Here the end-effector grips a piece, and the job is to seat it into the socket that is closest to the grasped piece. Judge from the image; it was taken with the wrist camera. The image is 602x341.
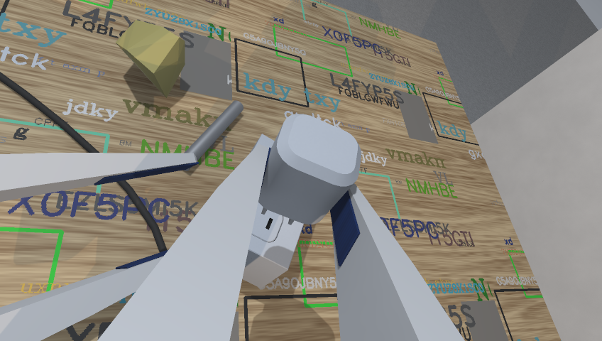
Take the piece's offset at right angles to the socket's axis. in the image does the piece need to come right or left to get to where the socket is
right

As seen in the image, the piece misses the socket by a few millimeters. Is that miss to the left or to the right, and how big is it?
To the left, 2 mm

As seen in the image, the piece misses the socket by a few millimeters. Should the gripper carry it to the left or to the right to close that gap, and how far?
To the right, 2 mm

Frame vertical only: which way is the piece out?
Toward the bottom

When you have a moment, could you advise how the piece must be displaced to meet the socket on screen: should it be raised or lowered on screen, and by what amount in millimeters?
Raised, 12 mm

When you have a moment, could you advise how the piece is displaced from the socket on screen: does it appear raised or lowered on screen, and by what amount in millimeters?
Lowered, 12 mm

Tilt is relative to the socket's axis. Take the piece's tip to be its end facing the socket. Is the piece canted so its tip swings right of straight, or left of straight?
Right

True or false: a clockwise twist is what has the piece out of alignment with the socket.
False

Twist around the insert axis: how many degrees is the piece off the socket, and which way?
5°, counterclockwise

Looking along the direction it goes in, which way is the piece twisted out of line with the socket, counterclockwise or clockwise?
It's twisted 5° counterclockwise out of line.

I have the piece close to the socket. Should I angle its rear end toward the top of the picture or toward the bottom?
Bottom

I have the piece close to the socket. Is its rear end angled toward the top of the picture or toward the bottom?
Top
